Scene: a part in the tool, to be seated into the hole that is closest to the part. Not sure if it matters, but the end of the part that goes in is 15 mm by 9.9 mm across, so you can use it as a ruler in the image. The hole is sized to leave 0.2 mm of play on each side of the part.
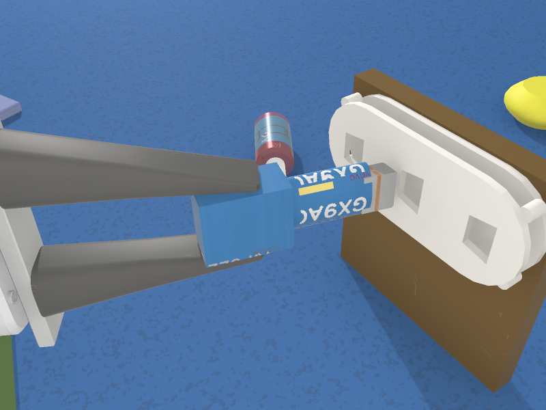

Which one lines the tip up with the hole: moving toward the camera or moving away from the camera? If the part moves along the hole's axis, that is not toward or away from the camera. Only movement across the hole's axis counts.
toward
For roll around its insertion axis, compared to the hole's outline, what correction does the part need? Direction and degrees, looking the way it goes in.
Clockwise 4°
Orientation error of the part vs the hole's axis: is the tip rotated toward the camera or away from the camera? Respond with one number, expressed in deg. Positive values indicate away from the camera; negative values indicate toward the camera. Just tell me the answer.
-11
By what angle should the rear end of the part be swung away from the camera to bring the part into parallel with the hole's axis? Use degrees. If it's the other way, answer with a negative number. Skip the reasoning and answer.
-11
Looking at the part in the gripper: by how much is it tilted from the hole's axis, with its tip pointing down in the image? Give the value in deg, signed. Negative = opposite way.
+13
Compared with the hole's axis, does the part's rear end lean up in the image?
yes
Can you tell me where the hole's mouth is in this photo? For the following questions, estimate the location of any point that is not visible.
x=409, y=190
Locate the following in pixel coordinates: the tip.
x=389, y=182
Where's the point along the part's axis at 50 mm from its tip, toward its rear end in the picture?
x=255, y=211
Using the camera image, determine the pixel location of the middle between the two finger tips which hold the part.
x=260, y=210
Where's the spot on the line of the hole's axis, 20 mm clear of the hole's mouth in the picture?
x=366, y=211
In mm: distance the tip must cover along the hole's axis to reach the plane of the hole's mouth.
2 mm
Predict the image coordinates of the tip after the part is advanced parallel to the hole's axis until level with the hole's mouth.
x=393, y=180
